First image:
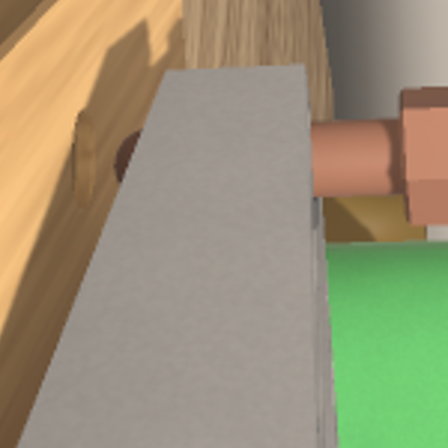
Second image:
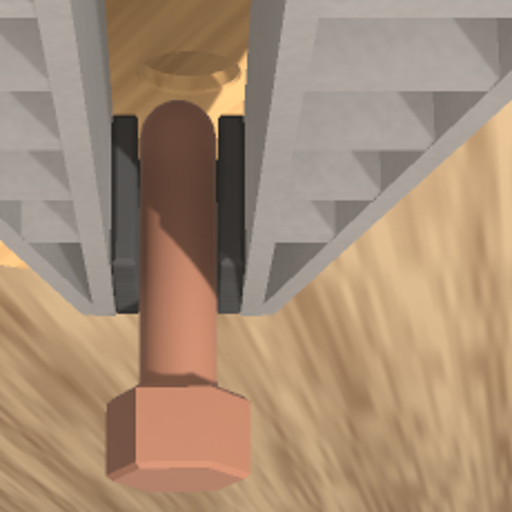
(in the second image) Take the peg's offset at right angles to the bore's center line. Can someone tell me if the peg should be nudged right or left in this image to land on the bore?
It should be nudged right.
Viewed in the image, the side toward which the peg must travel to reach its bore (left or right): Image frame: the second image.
Right
